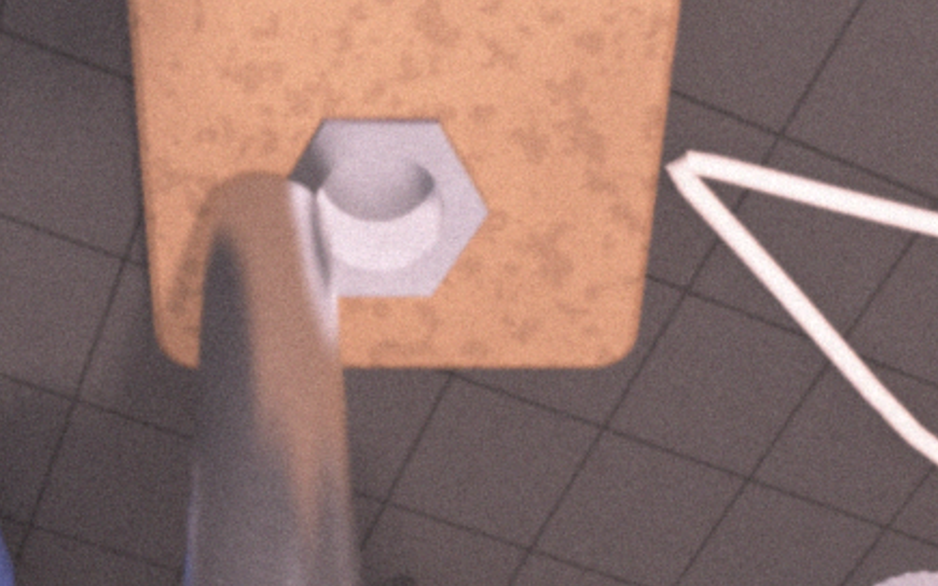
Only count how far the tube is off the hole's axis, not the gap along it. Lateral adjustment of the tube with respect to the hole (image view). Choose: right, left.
Right

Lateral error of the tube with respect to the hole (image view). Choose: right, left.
Left

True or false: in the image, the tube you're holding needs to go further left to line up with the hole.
False

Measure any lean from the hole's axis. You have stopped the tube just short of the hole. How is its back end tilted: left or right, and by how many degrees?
Right, 3°

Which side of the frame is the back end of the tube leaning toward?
Right
